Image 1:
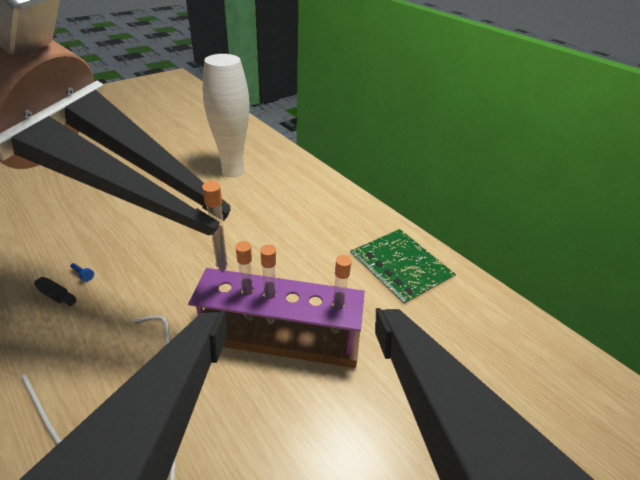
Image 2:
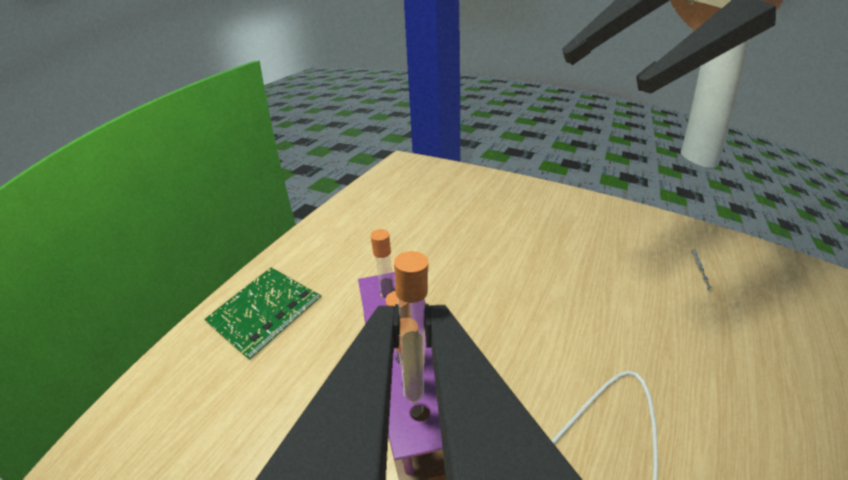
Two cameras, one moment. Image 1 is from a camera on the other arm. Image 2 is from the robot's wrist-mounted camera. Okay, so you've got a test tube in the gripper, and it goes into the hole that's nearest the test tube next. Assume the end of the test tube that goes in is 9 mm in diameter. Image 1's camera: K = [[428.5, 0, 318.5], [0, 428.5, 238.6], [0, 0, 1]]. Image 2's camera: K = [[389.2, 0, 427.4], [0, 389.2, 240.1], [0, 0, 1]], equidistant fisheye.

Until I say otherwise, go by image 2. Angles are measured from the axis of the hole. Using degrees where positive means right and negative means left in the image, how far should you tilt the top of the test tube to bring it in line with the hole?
-3°

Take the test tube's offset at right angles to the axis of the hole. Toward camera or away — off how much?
1.5 mm toward the camera.

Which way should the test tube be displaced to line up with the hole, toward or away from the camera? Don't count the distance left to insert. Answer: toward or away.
away

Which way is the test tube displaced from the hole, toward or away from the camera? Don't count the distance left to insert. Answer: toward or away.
toward

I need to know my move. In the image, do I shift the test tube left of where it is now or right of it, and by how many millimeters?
Right of it, 2.5 mm

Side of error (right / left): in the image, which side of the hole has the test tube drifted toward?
Left

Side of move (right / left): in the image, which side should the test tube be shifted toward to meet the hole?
Right

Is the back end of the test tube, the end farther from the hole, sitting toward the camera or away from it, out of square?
Away from it

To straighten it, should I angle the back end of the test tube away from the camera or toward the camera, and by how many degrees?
Toward the camera, 2 degrees
